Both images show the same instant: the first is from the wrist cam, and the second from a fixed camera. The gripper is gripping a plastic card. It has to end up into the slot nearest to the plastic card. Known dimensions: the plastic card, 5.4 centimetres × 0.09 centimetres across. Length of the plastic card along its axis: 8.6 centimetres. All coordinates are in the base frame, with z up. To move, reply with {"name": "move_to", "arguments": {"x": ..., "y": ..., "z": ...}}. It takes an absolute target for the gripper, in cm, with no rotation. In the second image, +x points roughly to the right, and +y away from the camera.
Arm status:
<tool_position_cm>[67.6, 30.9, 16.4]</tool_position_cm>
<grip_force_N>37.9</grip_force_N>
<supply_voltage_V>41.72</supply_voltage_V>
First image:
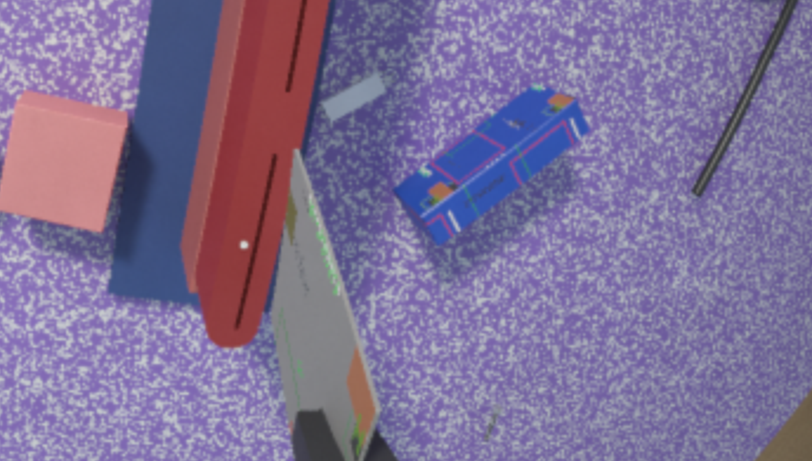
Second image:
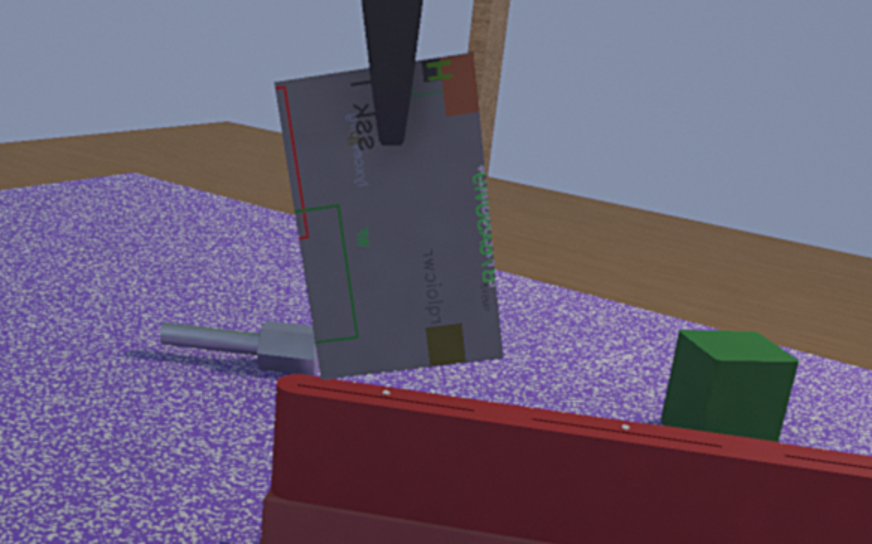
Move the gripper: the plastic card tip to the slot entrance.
{"name": "move_to", "arguments": {"x": 66.9, "y": 31.4, "z": 15.2}}

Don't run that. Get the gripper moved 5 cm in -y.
{"name": "move_to", "arguments": {"x": 67.6, "y": 25.9, "z": 16.4}}
